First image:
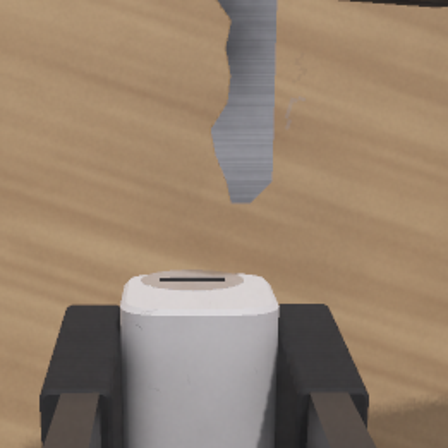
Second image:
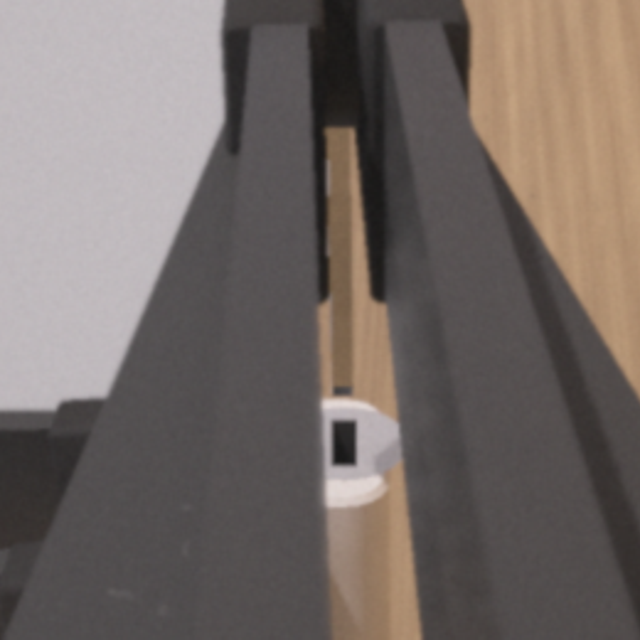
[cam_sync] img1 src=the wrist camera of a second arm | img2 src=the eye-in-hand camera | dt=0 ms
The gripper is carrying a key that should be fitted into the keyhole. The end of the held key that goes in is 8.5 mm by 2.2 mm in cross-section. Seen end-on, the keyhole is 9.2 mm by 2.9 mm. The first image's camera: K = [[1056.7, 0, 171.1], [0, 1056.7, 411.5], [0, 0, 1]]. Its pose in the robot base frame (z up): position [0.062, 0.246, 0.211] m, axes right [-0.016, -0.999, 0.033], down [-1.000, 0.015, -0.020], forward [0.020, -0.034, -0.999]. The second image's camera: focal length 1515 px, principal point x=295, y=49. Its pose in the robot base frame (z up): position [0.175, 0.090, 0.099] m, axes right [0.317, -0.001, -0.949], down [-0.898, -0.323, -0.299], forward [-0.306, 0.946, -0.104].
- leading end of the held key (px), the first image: x=239, y=202
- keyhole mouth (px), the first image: x=192, y=279
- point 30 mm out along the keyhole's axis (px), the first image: x=193, y=55
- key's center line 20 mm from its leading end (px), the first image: x=242, y=49
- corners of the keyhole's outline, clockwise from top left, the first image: x=159, y=278, x=224, y=277, x=225, y=281, x=159, y=282
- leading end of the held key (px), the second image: x=342, y=390
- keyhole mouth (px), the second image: x=343, y=442
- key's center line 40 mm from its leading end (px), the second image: x=336, y=34
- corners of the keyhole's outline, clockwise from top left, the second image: x=331, y=420, x=356, y=420, x=356, y=466, x=330, y=466
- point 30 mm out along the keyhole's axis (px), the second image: x=340, y=200
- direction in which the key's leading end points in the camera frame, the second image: [0.02, 0.95, 0.32]
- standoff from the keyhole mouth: 10.8 mm
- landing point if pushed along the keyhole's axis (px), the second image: x=343, y=476
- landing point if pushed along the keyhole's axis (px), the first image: x=238, y=279
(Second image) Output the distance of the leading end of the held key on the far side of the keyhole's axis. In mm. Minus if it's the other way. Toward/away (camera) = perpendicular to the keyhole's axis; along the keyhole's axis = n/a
-6.5
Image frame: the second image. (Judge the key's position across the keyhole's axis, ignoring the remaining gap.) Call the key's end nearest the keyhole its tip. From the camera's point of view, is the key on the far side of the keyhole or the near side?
The near side
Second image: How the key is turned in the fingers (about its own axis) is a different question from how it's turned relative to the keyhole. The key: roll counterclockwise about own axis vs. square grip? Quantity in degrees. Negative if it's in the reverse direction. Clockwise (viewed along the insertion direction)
0.0
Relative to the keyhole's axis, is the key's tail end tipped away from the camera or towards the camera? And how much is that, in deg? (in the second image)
0.0°
